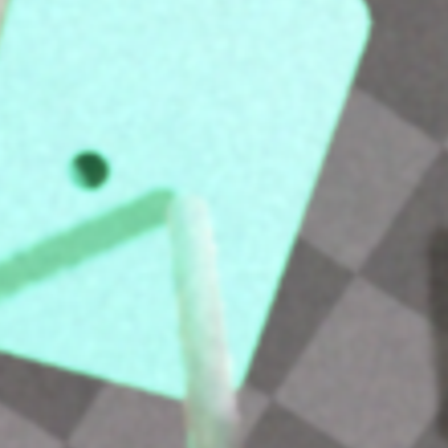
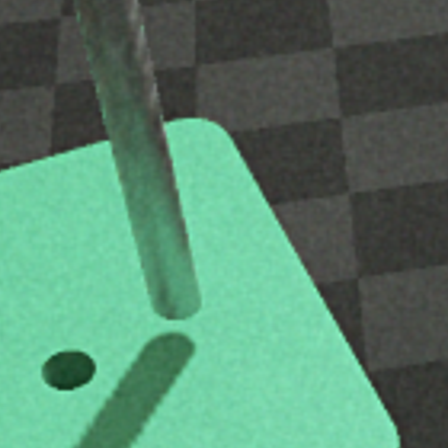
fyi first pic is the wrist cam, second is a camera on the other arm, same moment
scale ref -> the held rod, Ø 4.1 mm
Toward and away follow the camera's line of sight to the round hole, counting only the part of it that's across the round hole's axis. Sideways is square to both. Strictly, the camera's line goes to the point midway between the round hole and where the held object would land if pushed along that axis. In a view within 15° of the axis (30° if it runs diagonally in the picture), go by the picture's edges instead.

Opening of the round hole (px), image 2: [68, 370]

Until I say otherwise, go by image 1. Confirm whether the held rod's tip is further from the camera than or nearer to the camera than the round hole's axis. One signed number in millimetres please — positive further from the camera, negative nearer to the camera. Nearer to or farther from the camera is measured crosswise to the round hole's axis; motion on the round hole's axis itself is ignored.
4

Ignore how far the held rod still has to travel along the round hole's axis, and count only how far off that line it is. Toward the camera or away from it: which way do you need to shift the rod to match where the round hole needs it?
Toward
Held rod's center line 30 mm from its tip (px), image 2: [115, 40]
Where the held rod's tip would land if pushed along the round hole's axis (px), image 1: [184, 199]

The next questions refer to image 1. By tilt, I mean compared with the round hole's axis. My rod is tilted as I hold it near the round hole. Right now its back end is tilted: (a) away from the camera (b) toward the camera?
a

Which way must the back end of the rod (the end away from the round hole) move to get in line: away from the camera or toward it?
Toward it
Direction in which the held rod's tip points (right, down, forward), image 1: [-0.03, -0.51, 0.86]
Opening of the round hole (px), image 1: [89, 170]
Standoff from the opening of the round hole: 4 mm
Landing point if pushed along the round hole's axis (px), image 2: [185, 331]
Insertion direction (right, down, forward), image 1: [-0.02, -0.42, 0.91]
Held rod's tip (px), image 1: [186, 210]
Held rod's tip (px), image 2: [177, 303]
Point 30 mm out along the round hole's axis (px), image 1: [89, 278]
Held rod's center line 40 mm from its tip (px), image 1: [211, 419]

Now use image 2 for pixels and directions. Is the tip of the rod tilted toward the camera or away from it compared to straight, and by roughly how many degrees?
Away from the camera, 5°

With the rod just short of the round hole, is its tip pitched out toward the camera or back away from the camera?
Back away from the camera
